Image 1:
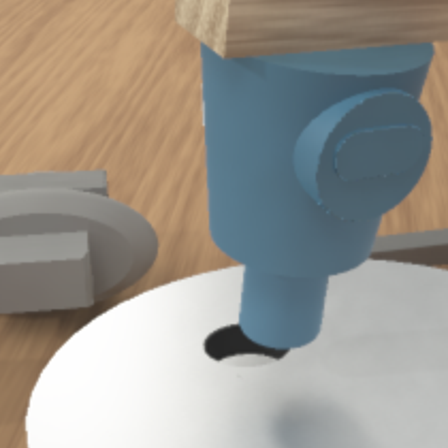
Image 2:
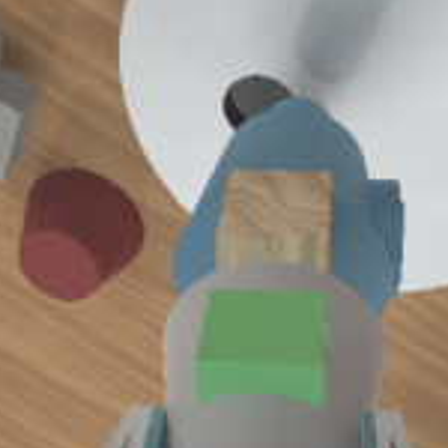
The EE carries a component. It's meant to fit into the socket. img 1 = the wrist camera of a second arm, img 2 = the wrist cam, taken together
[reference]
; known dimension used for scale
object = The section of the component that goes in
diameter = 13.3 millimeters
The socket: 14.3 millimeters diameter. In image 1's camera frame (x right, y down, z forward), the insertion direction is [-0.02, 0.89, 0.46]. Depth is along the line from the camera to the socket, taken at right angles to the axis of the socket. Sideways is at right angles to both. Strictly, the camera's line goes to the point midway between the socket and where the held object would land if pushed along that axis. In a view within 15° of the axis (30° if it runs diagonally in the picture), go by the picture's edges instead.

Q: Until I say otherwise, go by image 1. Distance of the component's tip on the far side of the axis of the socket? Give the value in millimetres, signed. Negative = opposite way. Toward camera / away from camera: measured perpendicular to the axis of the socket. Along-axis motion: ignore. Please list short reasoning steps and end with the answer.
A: Image 1: tip at [279, 326], socket at [247, 344]
Image 2: tip at [298, 127], socket at [260, 109]
Let g be the gap along the axis, d the offset away from image 1's camera, and s the offset to the right in image 1
s ≈ 5.3 mm
In image 1 it looks 2.7 mm out along the axis: 0.87 g + 0.5 d - 0.01 s = 2.7
In image 2 it looks 7.9 mm across the axis (right is positive): -0.99 d + 0.14 s = 7.9
Solving: g = 7.3 mm, d = -7.2 mm
=> -7.2
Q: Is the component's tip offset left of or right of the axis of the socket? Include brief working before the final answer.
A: Tip at [279, 326], socket at [247, 344]
Gap along the axis ≈ 7.3 mm
Pushed straight in, it lands at [279, 365]
Its miss has a component of 31.9 px right
Scale that way ≈ 6.0 px/mm
Offset = 31.9 / 6.0 = 5.3 mm
=> Right
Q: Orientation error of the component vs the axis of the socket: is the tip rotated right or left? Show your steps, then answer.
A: Tip at [279, 326]
30 mm back along its center line: [301, 156]
If it were straight, that would be at [278, 149]
The difference has a component of 22.9 px right
At about 6.8 px/mm, that's 22.9 / 6.8 = 3.4 mm
Its tail end leans asin(3.4 / 30) = 7° that way, so its tip points left
=> Left
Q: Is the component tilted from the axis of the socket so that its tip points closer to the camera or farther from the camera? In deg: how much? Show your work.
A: If it were straight, the component would be seen about 61° from end-on
It's seen about 56° from end-on
Its tail end leans 61 - 56 = 5° closer to the camera, so its tip points farther from the camera
=> Farther, 5 degrees
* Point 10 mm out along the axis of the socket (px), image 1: [246, 291]
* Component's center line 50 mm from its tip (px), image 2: [281, 282]
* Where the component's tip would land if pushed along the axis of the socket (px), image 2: [305, 108]
